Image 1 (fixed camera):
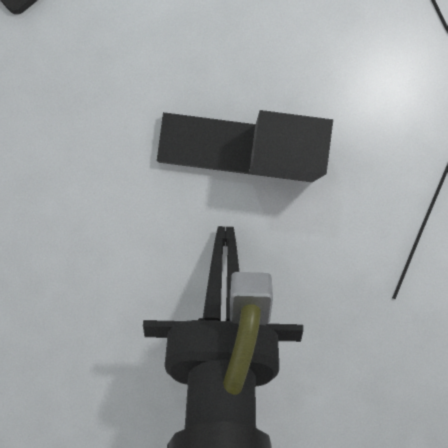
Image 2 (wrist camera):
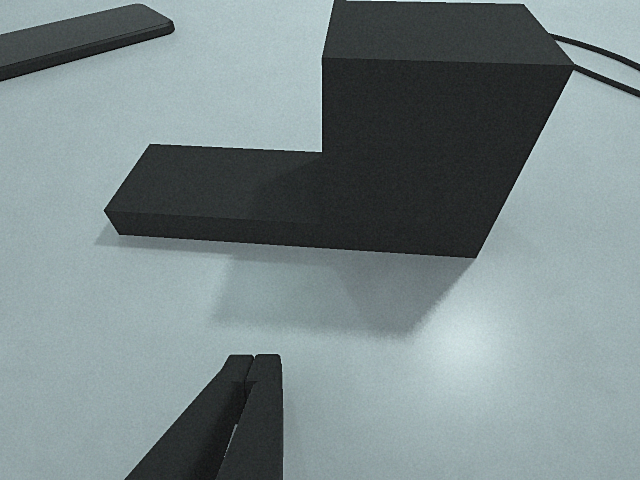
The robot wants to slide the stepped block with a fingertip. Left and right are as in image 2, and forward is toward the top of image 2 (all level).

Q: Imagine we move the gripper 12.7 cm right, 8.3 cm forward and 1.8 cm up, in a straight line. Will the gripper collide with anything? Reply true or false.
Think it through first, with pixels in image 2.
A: Path of the gripper's tip: [255, 373] to [591, 147]
Height above the table: 0.8 cm to 2.6 cm
After 8.2 cm, a finger hits the stepped block at [482, 217].
Answer: true

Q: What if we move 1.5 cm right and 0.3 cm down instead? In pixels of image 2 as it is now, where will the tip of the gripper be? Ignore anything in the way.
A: [309, 377]
